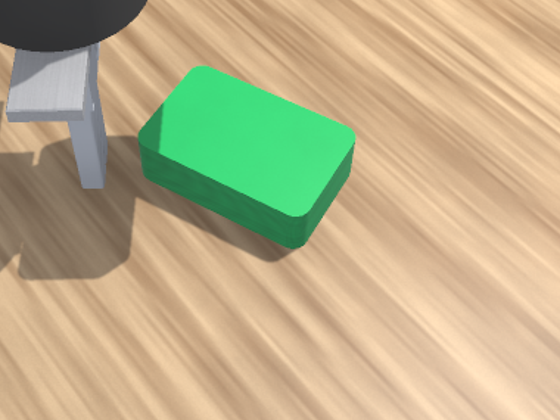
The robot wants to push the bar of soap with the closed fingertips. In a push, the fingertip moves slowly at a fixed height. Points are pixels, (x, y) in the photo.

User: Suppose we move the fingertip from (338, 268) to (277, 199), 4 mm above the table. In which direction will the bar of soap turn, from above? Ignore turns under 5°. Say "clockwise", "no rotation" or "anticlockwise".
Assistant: no rotation
